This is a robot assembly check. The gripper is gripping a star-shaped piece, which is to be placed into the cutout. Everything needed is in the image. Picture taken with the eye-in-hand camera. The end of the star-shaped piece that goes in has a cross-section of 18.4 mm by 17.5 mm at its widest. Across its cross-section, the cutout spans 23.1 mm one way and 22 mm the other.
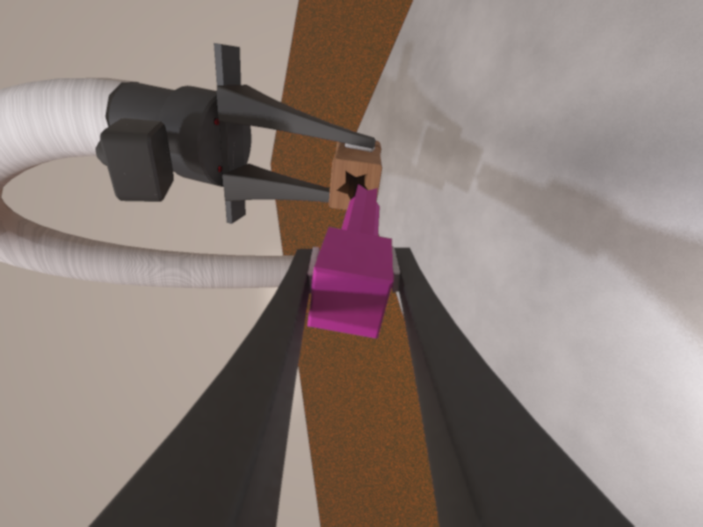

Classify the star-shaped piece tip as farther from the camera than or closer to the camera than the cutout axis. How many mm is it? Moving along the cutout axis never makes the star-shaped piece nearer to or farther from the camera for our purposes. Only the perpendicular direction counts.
1.7 mm farther

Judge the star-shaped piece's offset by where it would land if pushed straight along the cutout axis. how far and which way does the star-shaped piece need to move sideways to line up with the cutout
7.1 mm left

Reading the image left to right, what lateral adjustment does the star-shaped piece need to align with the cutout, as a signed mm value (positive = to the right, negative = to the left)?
-7.1 mm

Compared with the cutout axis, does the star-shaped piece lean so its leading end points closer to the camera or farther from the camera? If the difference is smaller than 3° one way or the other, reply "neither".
neither

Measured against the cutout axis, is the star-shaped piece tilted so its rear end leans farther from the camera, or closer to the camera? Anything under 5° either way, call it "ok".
ok

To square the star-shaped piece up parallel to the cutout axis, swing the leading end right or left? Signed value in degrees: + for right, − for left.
-3

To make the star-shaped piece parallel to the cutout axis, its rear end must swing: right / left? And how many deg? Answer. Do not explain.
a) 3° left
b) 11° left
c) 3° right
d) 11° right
c

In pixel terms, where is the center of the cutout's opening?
(354, 187)

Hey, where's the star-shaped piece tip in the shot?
(365, 198)

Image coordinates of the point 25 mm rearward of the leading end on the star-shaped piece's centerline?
(362, 215)

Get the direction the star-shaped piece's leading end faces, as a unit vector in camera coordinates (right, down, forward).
[0.09, -0.51, 0.86]

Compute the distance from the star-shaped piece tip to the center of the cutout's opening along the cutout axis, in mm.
15.5

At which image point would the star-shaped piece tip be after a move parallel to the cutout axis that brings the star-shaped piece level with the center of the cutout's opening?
(365, 190)

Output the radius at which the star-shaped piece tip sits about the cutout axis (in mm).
7.3
